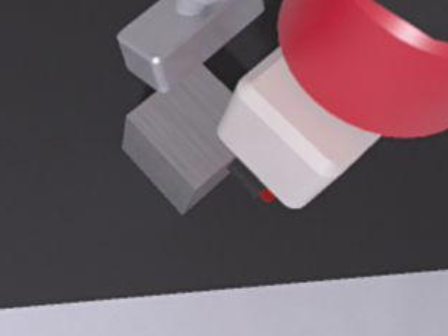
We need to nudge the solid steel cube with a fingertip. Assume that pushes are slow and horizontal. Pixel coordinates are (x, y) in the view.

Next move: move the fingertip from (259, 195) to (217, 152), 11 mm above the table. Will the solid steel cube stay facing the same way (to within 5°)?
No
